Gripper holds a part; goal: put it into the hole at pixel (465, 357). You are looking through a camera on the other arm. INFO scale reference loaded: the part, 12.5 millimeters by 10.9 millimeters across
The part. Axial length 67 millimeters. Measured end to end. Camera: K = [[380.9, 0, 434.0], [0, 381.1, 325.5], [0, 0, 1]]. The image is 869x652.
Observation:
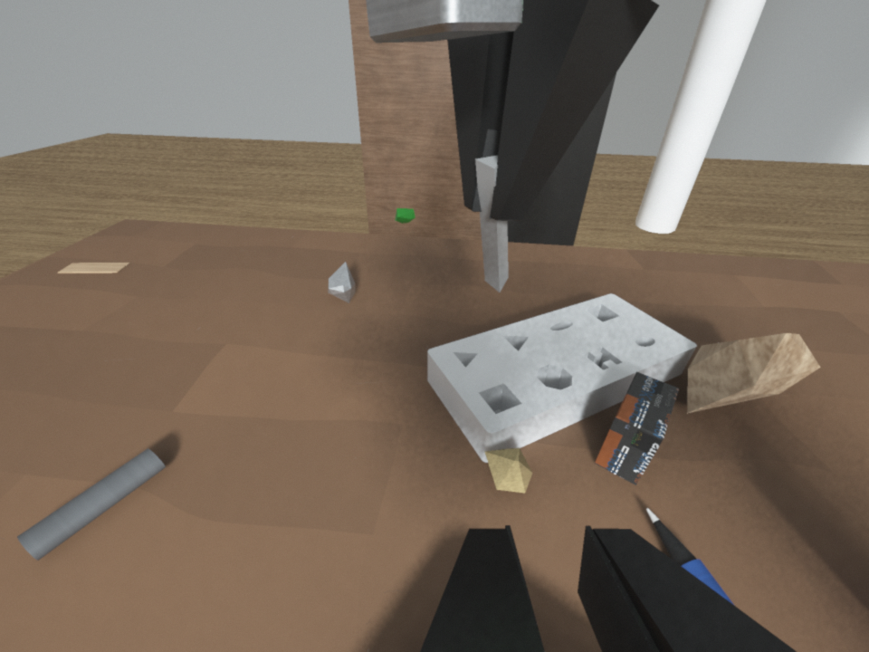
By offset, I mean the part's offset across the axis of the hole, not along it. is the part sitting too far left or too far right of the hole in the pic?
too far right
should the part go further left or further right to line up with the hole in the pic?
further left
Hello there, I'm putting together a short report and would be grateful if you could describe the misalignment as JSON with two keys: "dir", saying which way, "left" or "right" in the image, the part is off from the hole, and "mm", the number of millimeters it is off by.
{"dir": "right", "mm": 13.1}
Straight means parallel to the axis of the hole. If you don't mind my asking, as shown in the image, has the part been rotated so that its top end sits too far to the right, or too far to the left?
Its top end sits 8° too far to the left.
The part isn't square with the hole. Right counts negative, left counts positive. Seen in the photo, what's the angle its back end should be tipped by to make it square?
-8°
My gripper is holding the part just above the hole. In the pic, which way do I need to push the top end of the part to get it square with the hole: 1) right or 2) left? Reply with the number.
1
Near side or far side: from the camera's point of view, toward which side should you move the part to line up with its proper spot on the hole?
Near side
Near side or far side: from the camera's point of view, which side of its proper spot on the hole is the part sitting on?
Far side
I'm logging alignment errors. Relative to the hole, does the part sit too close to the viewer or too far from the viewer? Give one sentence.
It sits too far from the viewer.
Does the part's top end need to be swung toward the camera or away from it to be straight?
The top end needs to be swung away from the camera.
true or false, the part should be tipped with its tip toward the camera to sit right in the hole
true
